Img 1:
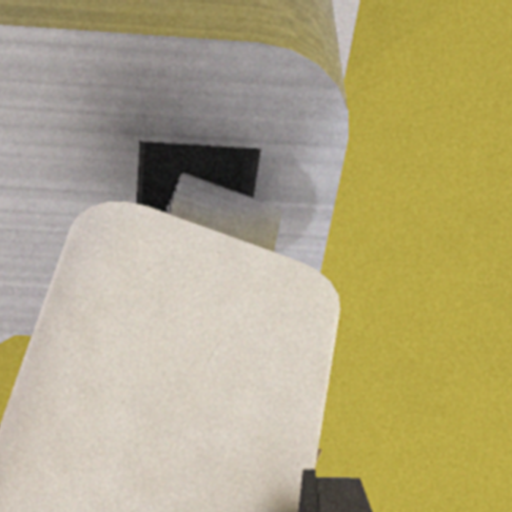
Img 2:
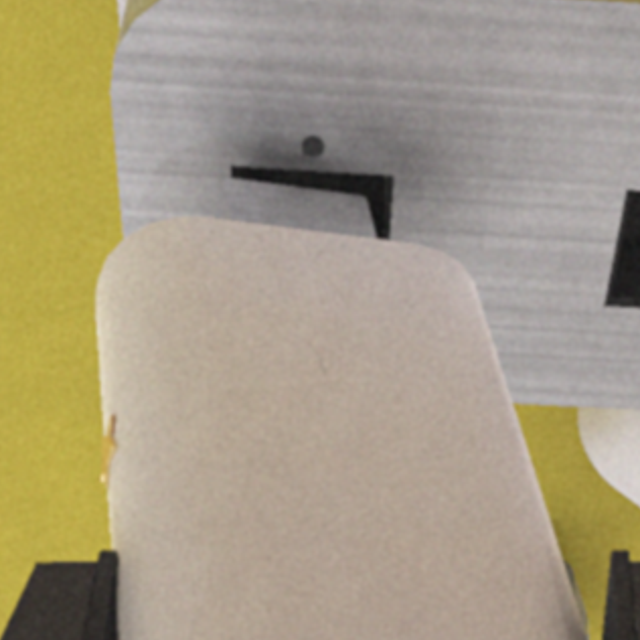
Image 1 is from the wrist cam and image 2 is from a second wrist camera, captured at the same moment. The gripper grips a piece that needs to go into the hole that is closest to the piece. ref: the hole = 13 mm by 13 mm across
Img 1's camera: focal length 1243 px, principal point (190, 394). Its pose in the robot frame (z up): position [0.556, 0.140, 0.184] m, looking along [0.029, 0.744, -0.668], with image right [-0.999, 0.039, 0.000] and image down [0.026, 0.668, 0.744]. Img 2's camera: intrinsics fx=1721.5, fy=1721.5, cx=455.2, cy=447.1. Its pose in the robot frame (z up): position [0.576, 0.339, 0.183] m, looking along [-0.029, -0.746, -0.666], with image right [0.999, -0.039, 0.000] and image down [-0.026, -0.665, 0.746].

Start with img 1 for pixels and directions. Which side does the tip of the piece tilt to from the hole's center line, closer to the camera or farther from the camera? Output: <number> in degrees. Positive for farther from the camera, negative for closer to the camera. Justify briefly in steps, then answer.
If it were straight, the piece would be seen about 40° from end-on
It's seen about 45° from end-on
Its rear end leans 45 - 40 = 5° farther from the camera, so its tip points closer to the camera
Final answer: -5
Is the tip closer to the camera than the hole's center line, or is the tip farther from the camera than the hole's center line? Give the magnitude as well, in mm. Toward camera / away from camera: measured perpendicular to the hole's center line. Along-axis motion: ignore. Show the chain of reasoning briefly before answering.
Img 1: tip at (216, 224), hole at (195, 192)
Img 2: tip at (278, 242), hole at (311, 232)
Let g be the gap along the axis, d the offset away from img 1's camera, and s the offset to the right in img 1
s ≈ 2.5 mm
In img 1 it looks 3.8 mm out along the axis: 0.63 g + 0.78 d - 0.01 s = 3.8
In img 2 it looks 1.2 mm out along the axis: 0.66 g - 0.74 d + 0.11 s = 1.2
Solving: g = 3.6 mm, d = 2.0 mm
Final answer: 2.0 mm farther
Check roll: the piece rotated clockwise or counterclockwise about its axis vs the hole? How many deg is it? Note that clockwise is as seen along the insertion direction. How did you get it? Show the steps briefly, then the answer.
Across its tip, its midline runs from (170, 207) to (263, 240)
Matched to the hole, that would run from (168, 215) to (265, 233)
So it's rolled about 13° clockwise
Final answer: 13 degrees clockwise
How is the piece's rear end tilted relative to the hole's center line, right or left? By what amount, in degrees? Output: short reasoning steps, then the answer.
Tip at (216, 224)
30 mm back along its center line: (167, 420)
If it were straight, that would be at (221, 411)
The difference has a component of 54.3 px left
At about 9.49 px/mm, that's 54.3 / 9.49 = 5.7 mm
Its rear end leans asin(5.7 / 30) = 11° that way, so its tip points right
Final answer: 11 degrees left
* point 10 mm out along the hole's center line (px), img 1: (195, 247)
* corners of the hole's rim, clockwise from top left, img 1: (144, 145), (255, 152), (243, 236), (139, 230)
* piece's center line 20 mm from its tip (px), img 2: (307, 391)
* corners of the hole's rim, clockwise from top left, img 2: (238, 171), (386, 180), (379, 288), (240, 280)
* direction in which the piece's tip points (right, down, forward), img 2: [-0.19, -0.68, 0.70]
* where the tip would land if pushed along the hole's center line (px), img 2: (281, 215)
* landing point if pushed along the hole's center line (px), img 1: (216, 205)
